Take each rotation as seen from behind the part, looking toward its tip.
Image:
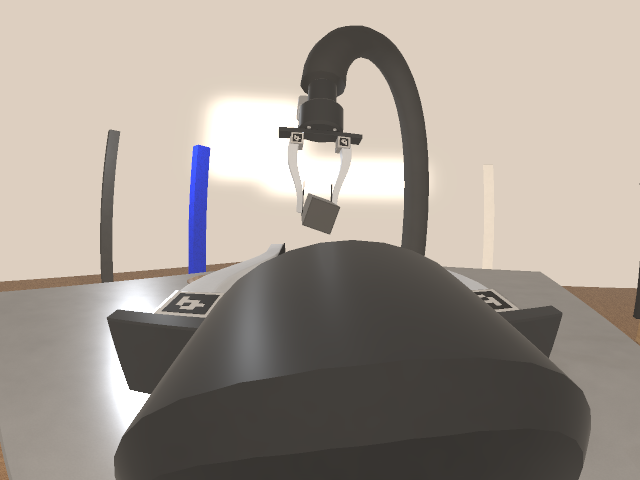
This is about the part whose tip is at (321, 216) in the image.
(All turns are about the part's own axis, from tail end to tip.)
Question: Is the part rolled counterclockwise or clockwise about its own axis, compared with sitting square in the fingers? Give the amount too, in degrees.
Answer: Counterclockwise, 15 degrees

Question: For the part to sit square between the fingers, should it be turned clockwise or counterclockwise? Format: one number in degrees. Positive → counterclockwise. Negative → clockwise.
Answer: -15
